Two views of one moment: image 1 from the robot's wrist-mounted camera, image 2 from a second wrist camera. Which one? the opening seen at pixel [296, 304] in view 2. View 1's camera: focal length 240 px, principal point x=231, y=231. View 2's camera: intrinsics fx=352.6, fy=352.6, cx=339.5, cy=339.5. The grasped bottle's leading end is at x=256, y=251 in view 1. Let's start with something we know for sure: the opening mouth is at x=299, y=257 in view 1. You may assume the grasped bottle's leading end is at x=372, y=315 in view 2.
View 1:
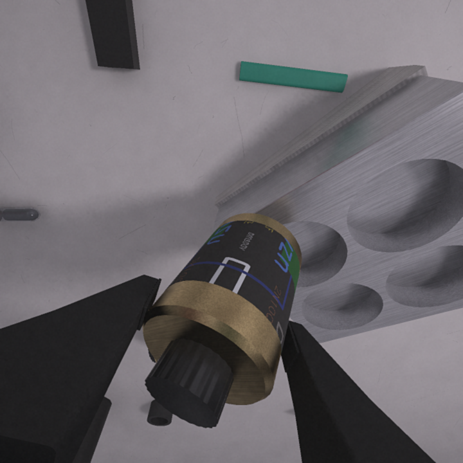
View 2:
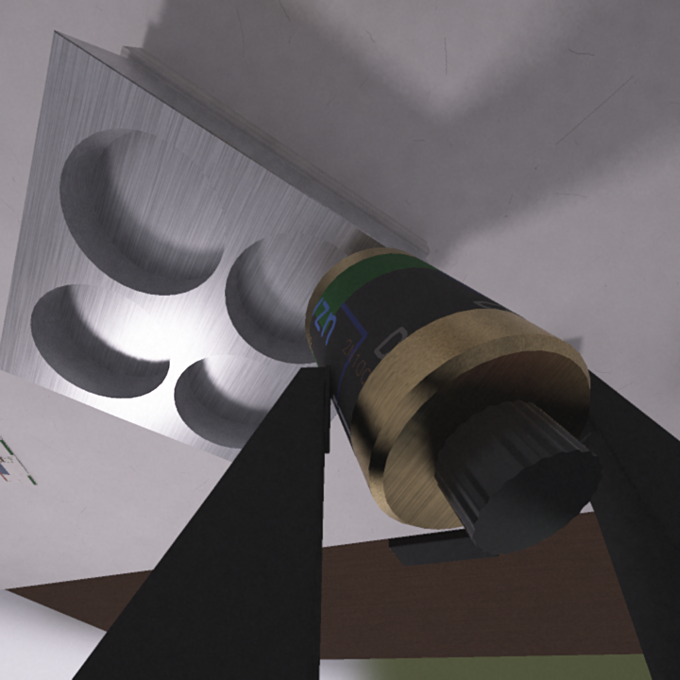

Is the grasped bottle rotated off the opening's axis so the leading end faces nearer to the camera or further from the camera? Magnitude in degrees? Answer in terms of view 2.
further, 2 deg

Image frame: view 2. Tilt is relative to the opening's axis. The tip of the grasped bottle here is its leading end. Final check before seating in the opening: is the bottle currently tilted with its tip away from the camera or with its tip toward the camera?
It is tilted with its tip 2° away from the camera.

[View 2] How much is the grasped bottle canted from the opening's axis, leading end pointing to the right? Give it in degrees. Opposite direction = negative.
-16

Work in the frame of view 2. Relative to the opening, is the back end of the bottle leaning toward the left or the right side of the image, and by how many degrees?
Toward the right side, 16 degrees

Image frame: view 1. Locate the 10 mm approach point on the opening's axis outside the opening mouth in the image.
x=301, y=270

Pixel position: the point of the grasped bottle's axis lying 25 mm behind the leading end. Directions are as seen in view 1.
x=240, y=283

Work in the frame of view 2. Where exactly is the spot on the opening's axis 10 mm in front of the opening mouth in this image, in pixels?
x=293, y=316

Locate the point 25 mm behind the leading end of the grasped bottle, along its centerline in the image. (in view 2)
x=403, y=351

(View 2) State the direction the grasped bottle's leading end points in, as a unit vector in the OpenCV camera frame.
[-0.27, -0.46, 0.85]

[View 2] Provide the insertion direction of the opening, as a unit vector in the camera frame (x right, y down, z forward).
[0.00, -0.49, 0.87]

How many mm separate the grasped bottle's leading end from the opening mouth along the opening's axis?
8.1 mm

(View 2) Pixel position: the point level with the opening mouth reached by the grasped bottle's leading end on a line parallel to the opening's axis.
x=370, y=306

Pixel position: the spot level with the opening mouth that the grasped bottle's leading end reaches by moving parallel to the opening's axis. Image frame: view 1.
x=256, y=241

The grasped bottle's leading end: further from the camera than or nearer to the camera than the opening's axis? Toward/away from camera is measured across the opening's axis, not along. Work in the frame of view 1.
nearer

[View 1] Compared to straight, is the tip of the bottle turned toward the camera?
No
